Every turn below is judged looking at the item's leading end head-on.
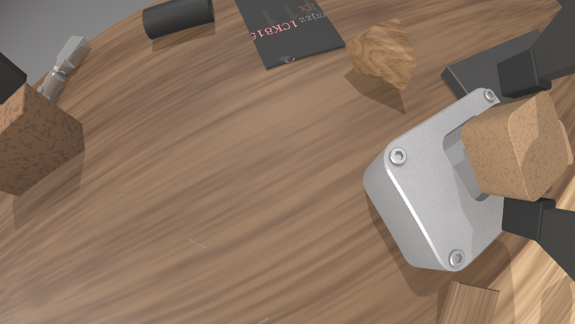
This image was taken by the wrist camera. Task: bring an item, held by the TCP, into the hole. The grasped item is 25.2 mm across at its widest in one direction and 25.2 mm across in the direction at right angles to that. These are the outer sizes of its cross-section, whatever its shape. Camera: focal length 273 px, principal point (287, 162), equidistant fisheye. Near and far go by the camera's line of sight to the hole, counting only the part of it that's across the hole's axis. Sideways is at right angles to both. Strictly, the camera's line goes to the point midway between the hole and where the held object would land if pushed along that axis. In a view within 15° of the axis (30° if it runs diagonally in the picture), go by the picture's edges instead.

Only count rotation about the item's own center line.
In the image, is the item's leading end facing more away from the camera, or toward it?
away
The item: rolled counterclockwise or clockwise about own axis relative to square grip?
clockwise
